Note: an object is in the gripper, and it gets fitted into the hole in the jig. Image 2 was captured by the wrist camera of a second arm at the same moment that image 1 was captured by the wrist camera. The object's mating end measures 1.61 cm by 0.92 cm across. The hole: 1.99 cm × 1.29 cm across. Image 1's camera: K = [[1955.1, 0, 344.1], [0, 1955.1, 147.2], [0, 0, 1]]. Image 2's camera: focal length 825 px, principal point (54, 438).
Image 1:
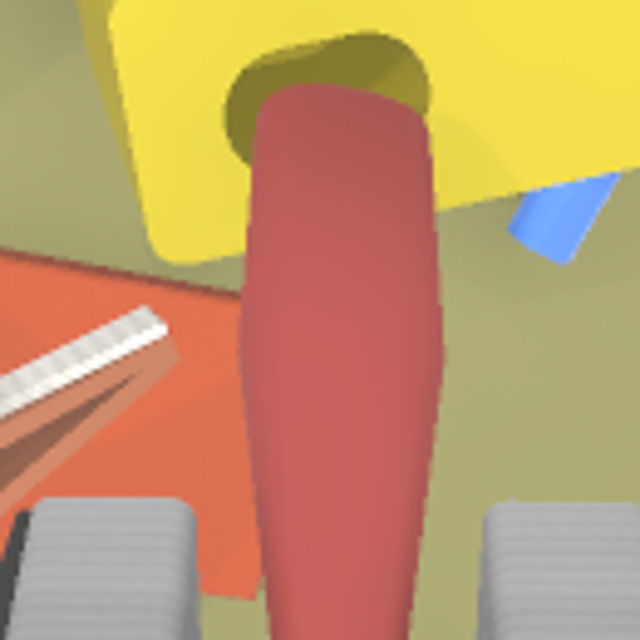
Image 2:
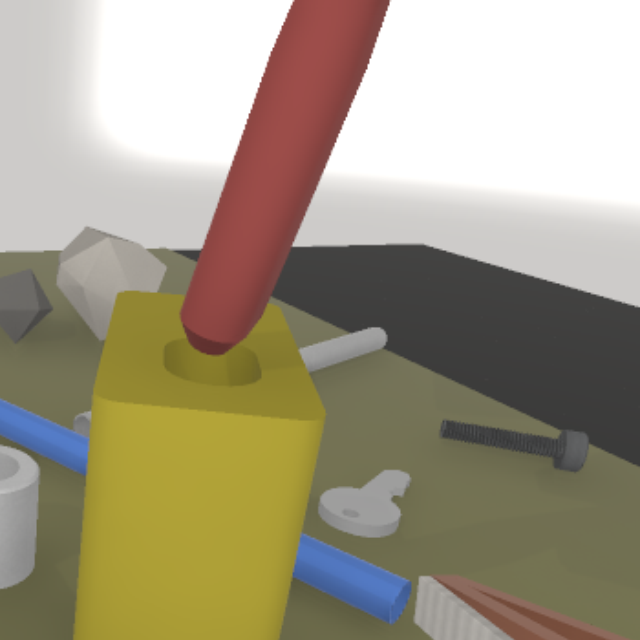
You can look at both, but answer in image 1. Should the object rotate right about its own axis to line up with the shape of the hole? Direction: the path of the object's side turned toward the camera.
no

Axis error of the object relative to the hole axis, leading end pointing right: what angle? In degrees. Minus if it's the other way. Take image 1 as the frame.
12

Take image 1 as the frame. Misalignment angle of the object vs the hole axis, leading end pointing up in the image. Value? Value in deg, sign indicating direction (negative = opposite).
12

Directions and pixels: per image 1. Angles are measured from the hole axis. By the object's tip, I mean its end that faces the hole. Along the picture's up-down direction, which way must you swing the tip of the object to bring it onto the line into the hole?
Downward
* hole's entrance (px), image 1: (328, 105)
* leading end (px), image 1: (343, 112)
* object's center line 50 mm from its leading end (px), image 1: (340, 474)
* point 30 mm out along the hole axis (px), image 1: (406, 222)
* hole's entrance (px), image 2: (211, 360)
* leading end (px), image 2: (212, 337)
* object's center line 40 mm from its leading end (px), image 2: (334, 23)
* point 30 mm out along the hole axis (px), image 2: (244, 126)
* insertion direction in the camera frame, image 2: [-0.06, 0.91, 0.42]
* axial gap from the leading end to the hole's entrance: 3.0 mm
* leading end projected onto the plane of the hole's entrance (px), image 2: (209, 358)
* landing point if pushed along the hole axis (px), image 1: (336, 102)

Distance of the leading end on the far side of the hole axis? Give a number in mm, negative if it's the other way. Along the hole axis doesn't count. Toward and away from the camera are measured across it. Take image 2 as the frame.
0.8

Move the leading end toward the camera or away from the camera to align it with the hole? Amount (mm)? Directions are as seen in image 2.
toward, 0.8 mm
